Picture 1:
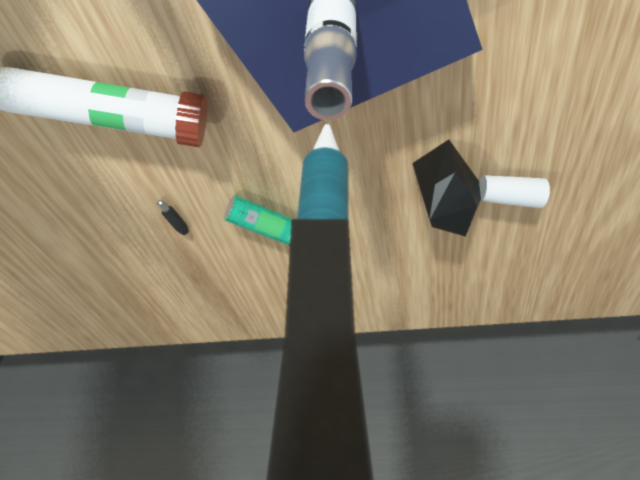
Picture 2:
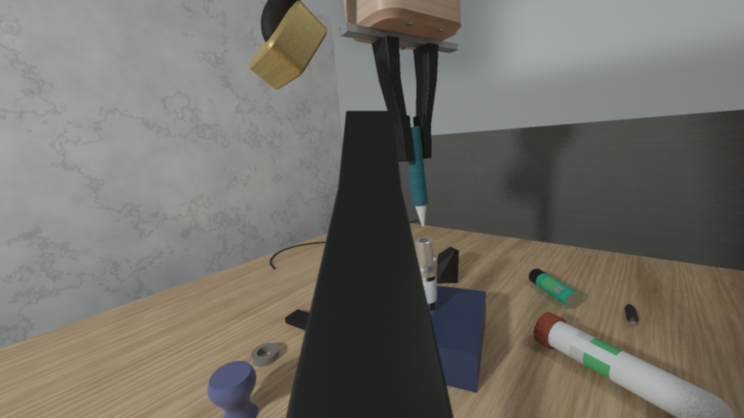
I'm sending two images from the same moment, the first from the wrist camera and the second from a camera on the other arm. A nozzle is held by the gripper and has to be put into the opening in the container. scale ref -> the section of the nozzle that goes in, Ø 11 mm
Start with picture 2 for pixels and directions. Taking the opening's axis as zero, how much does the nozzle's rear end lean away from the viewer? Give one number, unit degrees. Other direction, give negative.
-4.3
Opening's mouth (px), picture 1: (328, 101)
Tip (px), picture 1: (327, 127)
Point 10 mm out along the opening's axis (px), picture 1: (327, 118)
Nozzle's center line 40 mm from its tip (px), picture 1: (323, 203)
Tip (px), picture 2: (423, 225)
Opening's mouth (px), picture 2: (423, 240)
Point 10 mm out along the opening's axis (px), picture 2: (423, 230)
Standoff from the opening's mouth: 1.46 cm
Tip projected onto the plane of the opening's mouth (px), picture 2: (423, 240)
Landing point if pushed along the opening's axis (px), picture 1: (328, 101)
